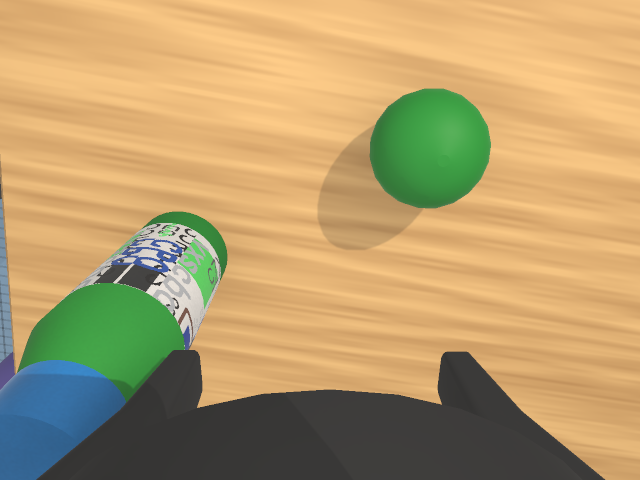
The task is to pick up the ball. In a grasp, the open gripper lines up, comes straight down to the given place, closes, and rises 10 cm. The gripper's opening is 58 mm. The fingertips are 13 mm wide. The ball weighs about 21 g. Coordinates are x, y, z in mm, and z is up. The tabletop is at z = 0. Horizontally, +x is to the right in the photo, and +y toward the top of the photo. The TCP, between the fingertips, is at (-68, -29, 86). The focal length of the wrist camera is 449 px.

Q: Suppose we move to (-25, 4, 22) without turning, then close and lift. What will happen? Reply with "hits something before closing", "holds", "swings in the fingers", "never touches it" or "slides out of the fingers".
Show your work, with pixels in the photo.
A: Open fingertips: (358, 177) and (523, 178)
Their height above the table: 22 mm
Way in: clear.
The fingers overlap it by 18 mm from their tips.
Width at the pads: 38 mm
Once gripped, the pads press on it about 20° from head-on.
Weight: about 21 g
Center of mass: (428, 149), 9 mm horizontally from the middle of where it's gripped
The pads can hold that.
Answer: holds
